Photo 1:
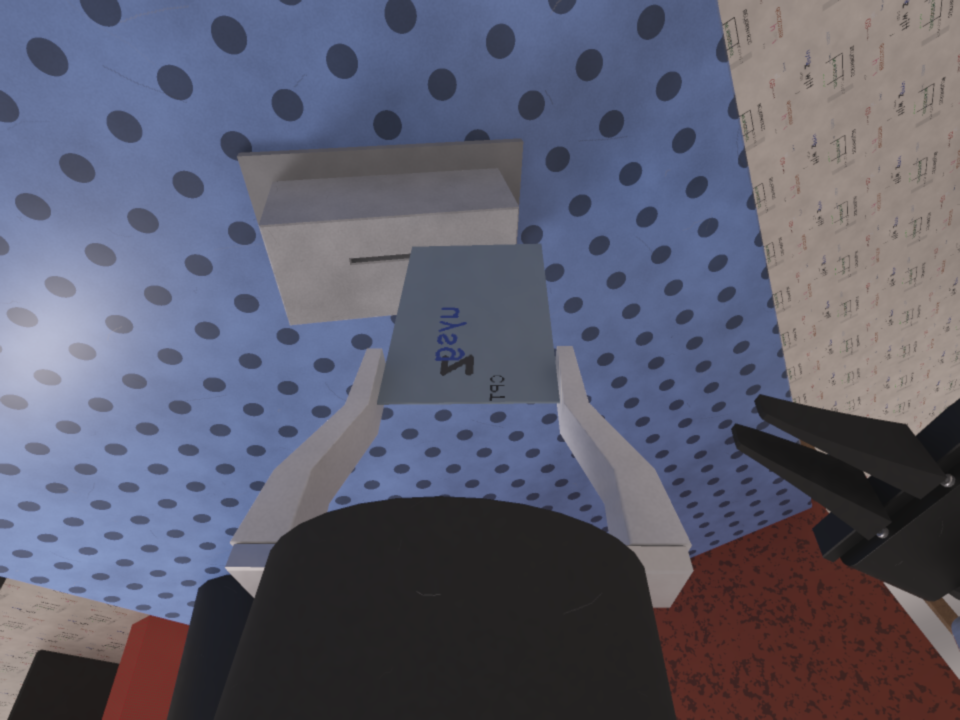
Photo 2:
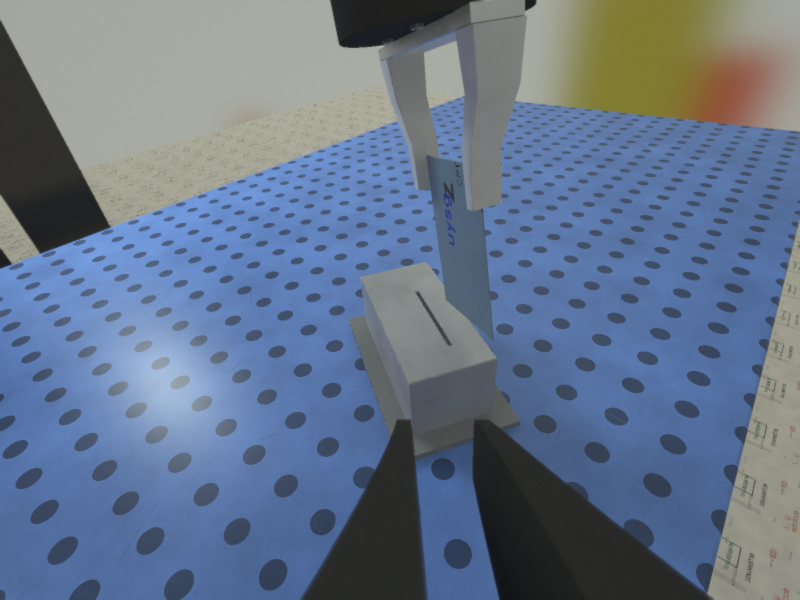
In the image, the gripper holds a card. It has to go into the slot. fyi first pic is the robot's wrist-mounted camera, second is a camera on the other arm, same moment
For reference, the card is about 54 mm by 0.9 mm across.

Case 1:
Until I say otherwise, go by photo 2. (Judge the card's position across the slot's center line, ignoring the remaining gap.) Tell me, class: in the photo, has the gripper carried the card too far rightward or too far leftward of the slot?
It has carried it too far rightward.

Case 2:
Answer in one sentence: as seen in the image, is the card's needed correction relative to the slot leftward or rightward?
Its needed correction is leftward.

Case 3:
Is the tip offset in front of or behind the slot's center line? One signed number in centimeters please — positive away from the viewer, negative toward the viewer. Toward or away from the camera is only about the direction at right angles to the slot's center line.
-1.9

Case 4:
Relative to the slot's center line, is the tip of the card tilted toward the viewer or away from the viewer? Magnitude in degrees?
toward, 9.7°

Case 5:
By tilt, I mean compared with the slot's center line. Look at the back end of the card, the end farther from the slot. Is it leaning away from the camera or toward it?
Away

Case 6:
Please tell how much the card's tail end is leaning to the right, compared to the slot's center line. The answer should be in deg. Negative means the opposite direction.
-7.2

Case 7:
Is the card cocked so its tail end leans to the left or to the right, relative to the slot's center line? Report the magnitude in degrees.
left, 7.2°

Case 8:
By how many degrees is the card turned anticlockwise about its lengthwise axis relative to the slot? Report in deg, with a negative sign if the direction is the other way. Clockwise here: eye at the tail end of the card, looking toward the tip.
3.2
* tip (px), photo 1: [476, 245]
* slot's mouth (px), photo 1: [414, 256]
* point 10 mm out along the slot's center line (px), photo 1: [416, 268]
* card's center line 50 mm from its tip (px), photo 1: [472, 323]
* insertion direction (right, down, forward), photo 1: [-0.18, -0.66, 0.73]
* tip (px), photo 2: [467, 318]
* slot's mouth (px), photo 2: [432, 316]
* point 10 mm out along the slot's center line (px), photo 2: [432, 303]
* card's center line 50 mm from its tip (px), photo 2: [457, 232]
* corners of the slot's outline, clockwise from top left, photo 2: [415, 292], [419, 291], [452, 344], [448, 345]
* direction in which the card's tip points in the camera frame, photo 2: [0.17, 0.88, 0.44]
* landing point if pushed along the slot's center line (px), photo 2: [466, 337]
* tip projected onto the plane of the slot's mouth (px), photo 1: [470, 229]
